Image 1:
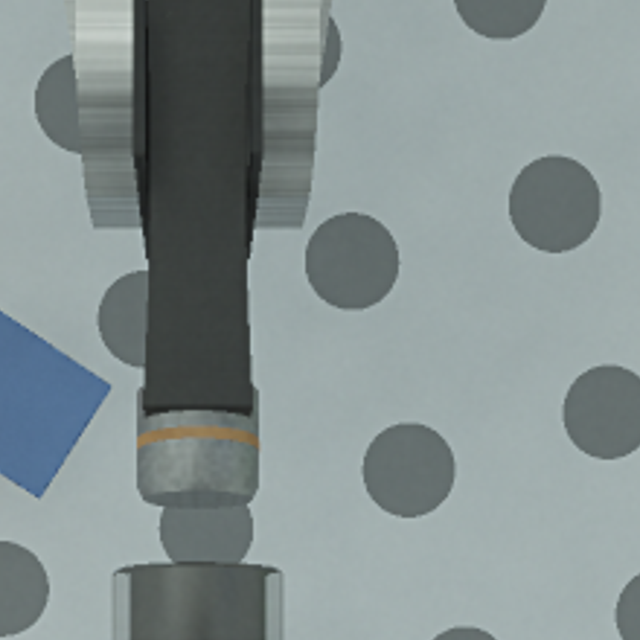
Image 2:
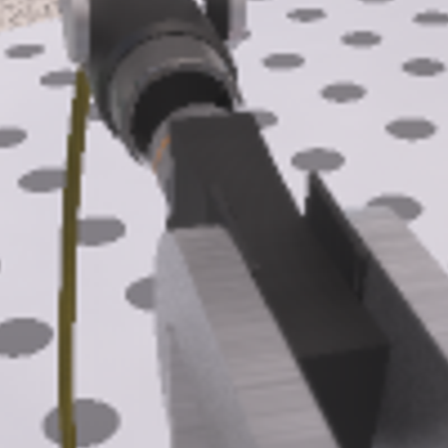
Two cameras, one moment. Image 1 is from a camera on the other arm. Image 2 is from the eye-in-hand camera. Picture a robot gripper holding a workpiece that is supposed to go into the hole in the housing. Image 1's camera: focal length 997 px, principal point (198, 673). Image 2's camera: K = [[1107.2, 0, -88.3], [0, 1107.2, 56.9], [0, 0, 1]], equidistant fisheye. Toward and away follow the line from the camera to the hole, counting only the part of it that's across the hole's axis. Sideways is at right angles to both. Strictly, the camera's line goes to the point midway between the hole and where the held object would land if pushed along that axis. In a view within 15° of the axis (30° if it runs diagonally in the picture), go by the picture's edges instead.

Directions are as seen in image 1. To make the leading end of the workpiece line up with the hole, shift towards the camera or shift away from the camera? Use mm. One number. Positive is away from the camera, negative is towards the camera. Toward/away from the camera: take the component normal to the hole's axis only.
0
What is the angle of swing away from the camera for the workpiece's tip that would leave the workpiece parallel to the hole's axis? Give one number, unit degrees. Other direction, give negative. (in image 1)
0
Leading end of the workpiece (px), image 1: (198, 500)
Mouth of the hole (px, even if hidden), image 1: (198, 570)
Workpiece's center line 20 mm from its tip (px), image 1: (198, 285)
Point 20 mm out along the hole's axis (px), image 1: (198, 356)
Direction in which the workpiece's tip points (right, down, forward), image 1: [0.00, 1.00, 0.00]
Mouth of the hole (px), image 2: (182, 119)
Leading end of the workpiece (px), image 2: (195, 144)
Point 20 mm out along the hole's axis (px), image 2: (223, 201)
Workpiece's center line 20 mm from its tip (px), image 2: (238, 233)
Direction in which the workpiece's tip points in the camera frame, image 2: [0.00, -0.39, 0.92]
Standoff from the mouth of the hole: 7 mm
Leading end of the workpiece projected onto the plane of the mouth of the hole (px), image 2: (182, 119)
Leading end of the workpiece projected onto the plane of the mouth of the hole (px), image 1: (198, 570)
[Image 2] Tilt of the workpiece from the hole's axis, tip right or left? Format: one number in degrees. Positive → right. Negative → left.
0
